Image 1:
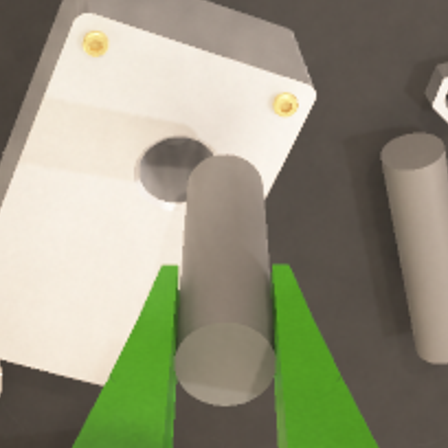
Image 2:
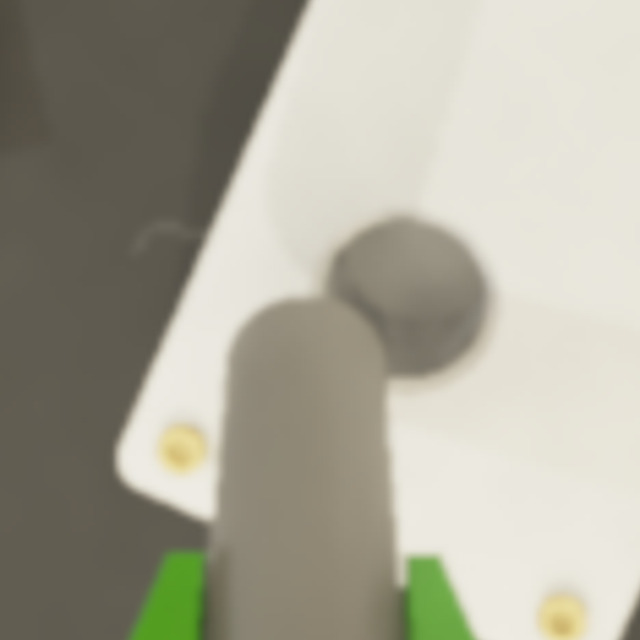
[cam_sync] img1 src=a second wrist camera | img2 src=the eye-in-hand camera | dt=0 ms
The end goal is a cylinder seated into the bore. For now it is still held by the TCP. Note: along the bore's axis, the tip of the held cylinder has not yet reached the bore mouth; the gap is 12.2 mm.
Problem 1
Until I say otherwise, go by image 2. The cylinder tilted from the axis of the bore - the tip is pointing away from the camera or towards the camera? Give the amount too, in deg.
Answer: 6 degrees towards

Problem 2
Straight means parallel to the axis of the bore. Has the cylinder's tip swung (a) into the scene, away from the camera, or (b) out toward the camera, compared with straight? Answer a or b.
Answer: b

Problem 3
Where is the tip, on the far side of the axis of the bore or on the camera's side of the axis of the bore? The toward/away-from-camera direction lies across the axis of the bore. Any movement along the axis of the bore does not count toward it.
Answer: Far side
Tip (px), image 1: (225, 189)
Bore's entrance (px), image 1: (178, 173)
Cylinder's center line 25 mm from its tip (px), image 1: (225, 248)
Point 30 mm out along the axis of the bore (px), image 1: (190, 261)
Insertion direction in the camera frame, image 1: [-0.11, -0.38, 0.92]
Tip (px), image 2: (304, 369)
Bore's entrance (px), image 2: (404, 302)
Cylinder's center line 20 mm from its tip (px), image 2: (304, 468)
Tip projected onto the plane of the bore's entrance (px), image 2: (318, 335)
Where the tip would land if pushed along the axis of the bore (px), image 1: (218, 156)
